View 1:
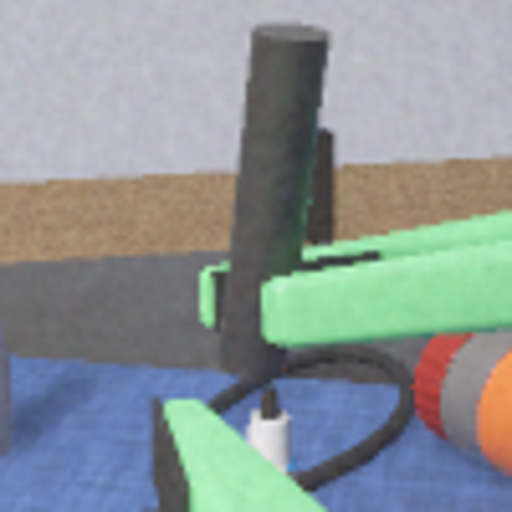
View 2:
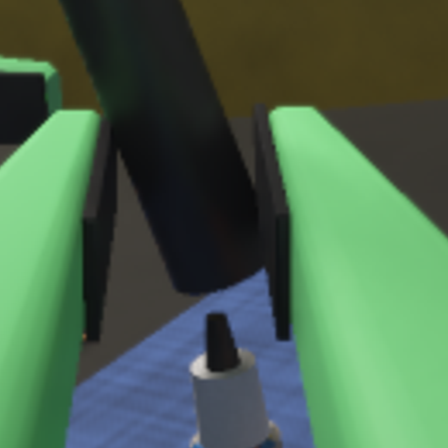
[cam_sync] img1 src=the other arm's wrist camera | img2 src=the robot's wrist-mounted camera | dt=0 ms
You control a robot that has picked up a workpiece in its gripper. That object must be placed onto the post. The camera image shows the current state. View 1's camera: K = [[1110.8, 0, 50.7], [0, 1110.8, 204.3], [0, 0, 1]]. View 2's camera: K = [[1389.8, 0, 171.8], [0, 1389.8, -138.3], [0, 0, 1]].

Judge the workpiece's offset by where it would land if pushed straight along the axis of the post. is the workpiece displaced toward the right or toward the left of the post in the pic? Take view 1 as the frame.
toward the left
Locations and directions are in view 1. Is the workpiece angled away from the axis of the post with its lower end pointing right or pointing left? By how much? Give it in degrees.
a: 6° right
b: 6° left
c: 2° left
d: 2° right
b
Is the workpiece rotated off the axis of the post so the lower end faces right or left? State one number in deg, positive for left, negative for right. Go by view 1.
6
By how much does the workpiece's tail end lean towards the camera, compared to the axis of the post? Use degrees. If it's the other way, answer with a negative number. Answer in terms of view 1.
11
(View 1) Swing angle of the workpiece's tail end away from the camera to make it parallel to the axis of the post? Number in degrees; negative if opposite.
11
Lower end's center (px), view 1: (251, 364)
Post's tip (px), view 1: (270, 387)
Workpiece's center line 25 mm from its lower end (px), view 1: (268, 222)
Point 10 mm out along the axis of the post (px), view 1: (270, 327)
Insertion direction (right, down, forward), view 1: [0.03, 0.98, 0.18]
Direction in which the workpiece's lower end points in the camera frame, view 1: [-0.04, 0.93, 0.37]
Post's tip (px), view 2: (215, 315)
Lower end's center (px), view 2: (225, 267)
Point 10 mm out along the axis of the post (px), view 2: (199, 217)
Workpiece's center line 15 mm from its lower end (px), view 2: (171, 129)
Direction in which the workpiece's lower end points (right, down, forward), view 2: [0.36, 0.93, 0.09]
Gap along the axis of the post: 3.7 mm
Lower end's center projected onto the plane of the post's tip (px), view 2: (231, 303)
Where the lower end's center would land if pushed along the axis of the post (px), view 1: (251, 386)
